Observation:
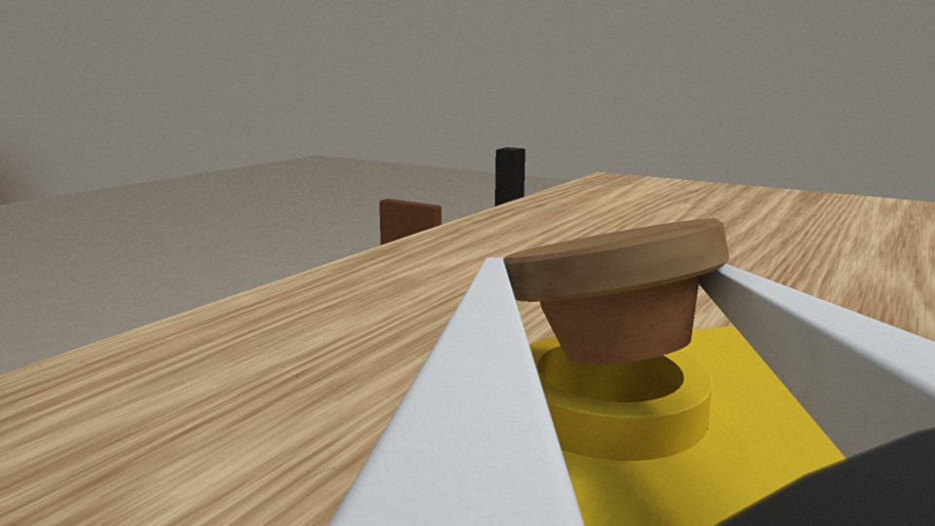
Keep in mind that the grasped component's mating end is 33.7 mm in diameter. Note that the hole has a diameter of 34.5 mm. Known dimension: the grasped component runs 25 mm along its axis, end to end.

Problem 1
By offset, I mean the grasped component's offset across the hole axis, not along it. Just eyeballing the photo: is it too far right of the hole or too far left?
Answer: It's too far right.
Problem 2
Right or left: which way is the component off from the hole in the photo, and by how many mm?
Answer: Right, 3.8 mm
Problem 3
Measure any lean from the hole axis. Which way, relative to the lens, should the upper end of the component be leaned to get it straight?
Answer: Toward the lens
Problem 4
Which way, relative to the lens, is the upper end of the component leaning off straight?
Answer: Away from the lens
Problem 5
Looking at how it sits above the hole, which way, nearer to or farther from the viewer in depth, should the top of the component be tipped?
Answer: Toward the viewer
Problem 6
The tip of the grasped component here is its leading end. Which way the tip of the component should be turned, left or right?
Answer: It should be turned to the left.
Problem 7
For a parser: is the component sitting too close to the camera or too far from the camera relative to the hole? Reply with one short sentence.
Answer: It is too close to the camera.
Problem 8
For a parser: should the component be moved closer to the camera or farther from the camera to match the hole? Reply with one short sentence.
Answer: It should be moved farther from the camera.
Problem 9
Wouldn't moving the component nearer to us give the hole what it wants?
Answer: No
